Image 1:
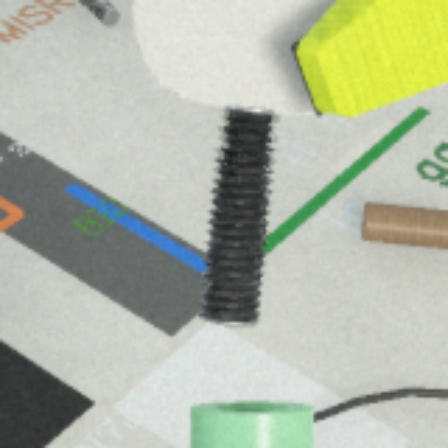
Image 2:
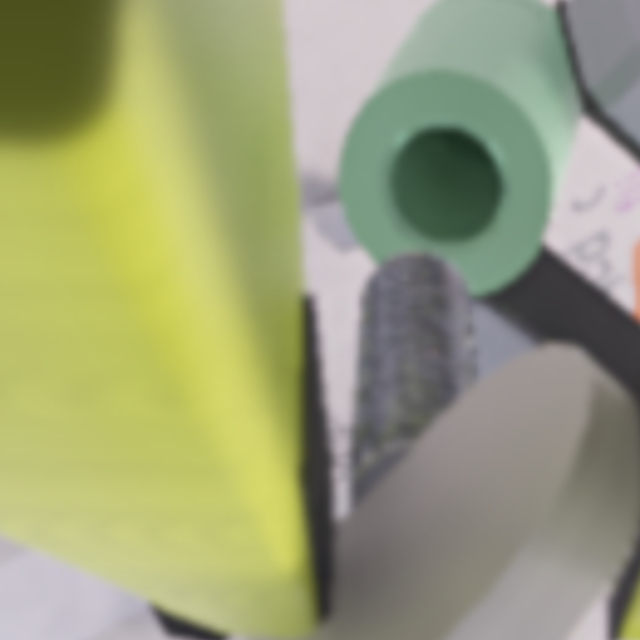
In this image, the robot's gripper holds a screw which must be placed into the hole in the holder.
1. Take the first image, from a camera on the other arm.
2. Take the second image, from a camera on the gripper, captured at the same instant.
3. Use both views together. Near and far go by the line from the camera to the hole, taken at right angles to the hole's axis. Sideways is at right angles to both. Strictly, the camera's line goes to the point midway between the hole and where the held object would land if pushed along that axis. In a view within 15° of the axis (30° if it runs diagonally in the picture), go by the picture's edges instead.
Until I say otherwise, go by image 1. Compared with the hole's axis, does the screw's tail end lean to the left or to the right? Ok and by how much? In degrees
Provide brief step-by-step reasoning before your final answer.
Tip at x=228, y=320
30 mm back along its center line: x=253, y=78
If it were straight, that would be at x=228, y=80
The difference has a component of 25.2 px to the right
At about 8.13 px/mm, that's 25.2 / 8.13 = 3.1 mm
Its tail end leans asin(3.1 / 30) = 6° that way, so its tip points to the left
Final answer: Right, 6°
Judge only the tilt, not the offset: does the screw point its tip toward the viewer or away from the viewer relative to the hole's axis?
Away
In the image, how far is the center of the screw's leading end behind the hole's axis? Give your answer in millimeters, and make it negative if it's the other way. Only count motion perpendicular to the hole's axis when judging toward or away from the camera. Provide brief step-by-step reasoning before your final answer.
Image 1: tip at x=228, y=320, hole at x=251, y=407
Image 2: tip at x=416, y=304, hole at x=445, y=189
Let g be the gap along the axis, d the offset away from image 1's camera, and s the offset to the right in image 1
s ≈ -3.0 mm
In image 1 it looks 10.9 mm out along the axis: 0.99 g + 0.11 d = 10.9
In image 2 it looks 1.5 mm across the axis (right is positive): -0.96 d + 0.29 s = 1.5
Solving: g = 11.3 mm, d = -2.5 mm
Final answer: -2.5
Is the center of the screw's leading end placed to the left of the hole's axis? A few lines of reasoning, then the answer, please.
Tip at x=228, y=320, hole at x=251, y=407
Gap along the axis ≈ 11.2 mm
Pushed straight in, it lands at x=228, y=409
Its miss has a component of 23.3 px to the left
Scale that way ≈ 7.82 px/mm
Offset = 23.3 / 7.82 = 3.0 mm
Final answer: Yes
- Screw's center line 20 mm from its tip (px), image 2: x=415, y=447
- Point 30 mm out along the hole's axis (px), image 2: x=362, y=370
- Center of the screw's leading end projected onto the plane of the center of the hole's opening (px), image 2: x=443, y=242
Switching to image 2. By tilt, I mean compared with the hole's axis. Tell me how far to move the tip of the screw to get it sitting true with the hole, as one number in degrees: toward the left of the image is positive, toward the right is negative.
-9°
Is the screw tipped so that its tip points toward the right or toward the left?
Its tip points toward the left.
